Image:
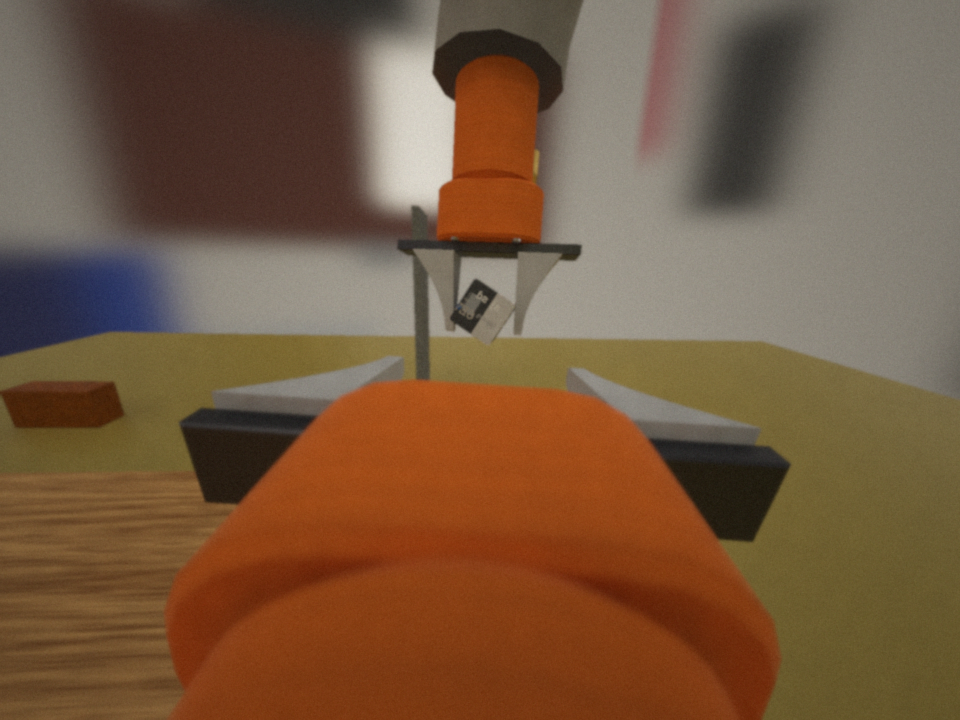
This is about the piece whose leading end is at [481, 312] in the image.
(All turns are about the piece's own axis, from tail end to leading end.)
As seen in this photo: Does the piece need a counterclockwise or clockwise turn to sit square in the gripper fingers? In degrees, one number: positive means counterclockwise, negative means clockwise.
31

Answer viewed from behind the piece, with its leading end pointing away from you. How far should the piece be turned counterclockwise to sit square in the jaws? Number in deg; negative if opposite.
-31
